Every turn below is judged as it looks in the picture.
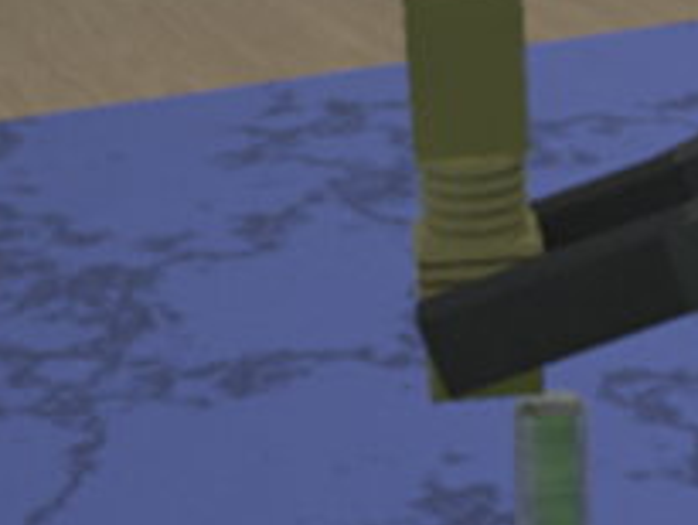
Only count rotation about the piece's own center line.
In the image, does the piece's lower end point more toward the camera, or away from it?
away
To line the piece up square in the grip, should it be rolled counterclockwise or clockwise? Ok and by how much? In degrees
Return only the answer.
clockwise, 3°
